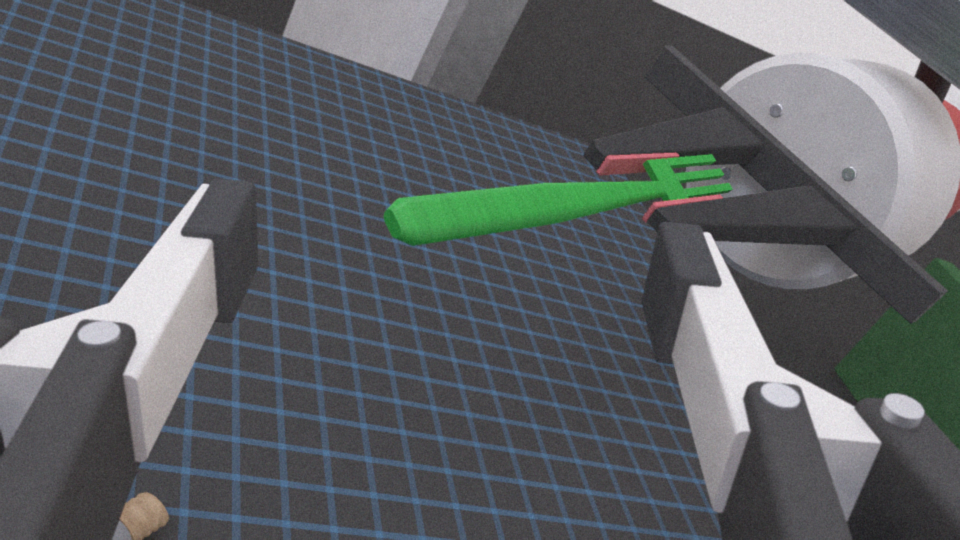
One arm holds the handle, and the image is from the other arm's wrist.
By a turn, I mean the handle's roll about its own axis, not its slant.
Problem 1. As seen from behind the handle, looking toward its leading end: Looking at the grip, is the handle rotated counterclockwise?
Yes
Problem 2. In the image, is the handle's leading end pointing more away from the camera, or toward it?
Toward
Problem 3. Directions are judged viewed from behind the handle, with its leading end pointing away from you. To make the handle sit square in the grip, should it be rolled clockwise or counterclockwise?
Clockwise
